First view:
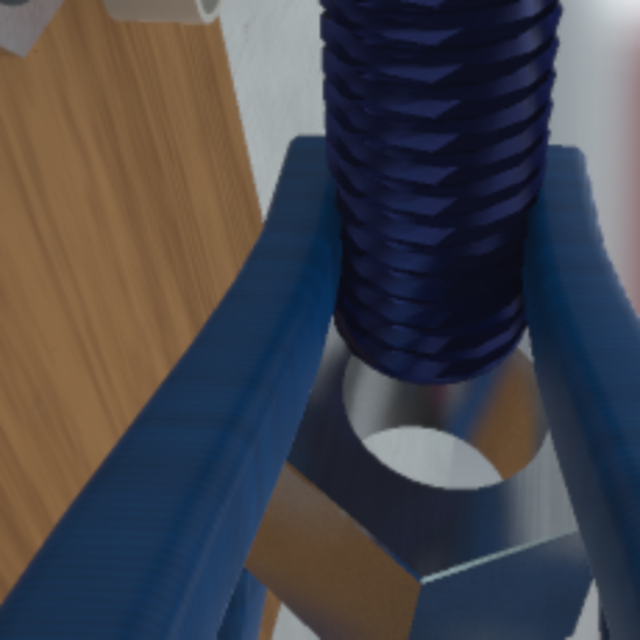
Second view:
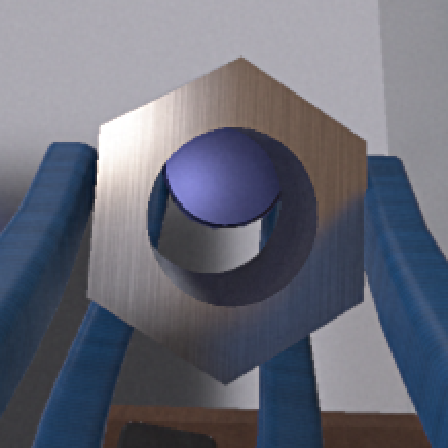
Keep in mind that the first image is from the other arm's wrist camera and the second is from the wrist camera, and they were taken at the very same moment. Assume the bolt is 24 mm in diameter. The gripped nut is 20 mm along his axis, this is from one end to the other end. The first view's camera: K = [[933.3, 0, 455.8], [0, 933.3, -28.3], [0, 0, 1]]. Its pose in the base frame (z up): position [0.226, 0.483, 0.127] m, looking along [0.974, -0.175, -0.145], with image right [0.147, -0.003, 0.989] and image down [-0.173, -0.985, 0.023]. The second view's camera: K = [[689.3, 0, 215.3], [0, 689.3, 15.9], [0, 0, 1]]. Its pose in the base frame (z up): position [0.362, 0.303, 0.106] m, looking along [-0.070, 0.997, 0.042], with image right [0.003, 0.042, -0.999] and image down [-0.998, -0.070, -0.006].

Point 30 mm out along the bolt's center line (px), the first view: (427, 463)
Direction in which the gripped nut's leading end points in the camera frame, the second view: [-0.17, 0.14, 0.98]

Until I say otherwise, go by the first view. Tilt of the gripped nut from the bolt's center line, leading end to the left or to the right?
Right

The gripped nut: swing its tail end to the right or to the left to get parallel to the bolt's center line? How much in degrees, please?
Right, 8°
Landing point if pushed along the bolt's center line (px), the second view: (209, 197)

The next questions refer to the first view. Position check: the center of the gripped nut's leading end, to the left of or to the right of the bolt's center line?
Right

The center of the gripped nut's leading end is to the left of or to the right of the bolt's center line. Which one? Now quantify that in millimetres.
Right, 2 mm
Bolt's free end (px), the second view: (226, 161)
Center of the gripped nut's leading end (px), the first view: (447, 392)

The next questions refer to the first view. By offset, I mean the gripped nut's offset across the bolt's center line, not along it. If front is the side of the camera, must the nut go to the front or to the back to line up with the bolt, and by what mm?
To the back, 7 mm.

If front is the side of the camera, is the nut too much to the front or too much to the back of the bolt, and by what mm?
Too much to the front, 7 mm.
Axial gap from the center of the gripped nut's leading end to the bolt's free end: 7 mm

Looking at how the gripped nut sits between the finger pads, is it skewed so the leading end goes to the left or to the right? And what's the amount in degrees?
Right, 10°
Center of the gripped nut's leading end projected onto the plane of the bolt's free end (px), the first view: (449, 352)
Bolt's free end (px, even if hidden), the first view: (432, 305)
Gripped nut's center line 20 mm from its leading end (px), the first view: (420, 508)
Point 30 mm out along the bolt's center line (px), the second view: (238, 153)
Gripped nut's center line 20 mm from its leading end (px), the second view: (233, 215)
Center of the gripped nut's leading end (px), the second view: (210, 198)

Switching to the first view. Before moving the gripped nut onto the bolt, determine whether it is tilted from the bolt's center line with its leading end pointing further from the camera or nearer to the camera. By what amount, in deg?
Further, 5°

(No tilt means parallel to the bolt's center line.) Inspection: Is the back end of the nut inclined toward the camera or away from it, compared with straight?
The back end is inclined 5° toward the camera.
